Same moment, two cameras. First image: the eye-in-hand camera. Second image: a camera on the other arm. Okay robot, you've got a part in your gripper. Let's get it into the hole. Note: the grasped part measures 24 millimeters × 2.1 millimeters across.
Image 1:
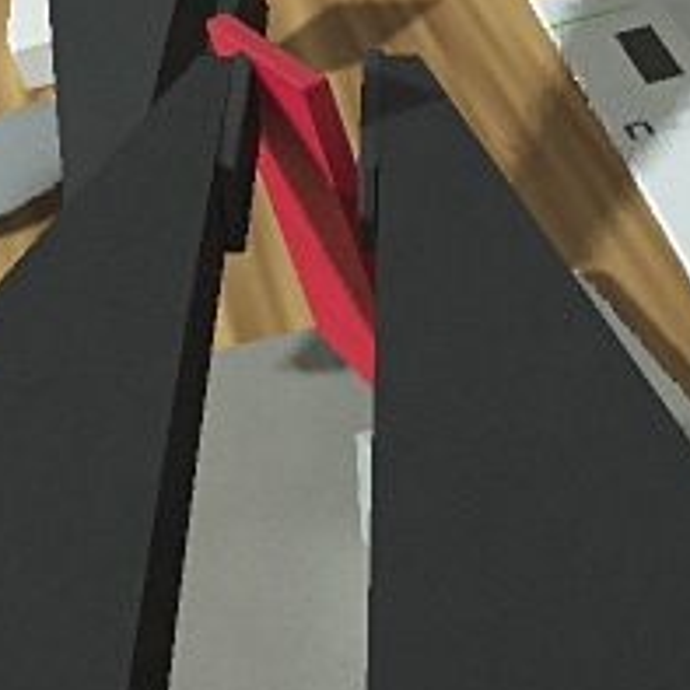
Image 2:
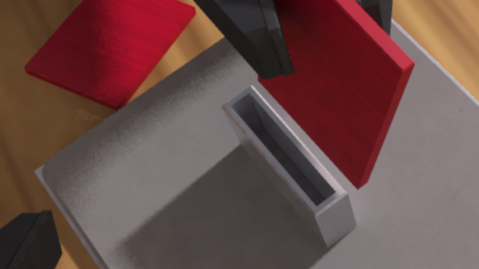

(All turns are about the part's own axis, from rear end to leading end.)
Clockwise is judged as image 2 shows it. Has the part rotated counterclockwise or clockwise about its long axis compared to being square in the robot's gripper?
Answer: counterclockwise
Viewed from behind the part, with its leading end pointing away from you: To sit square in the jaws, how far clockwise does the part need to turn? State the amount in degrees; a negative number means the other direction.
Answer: 25
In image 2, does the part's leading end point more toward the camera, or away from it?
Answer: away
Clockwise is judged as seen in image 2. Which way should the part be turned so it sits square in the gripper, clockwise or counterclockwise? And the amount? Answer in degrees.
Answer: clockwise, 25°
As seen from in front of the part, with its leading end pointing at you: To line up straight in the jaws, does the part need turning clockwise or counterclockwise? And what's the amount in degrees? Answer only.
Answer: counterclockwise, 25°
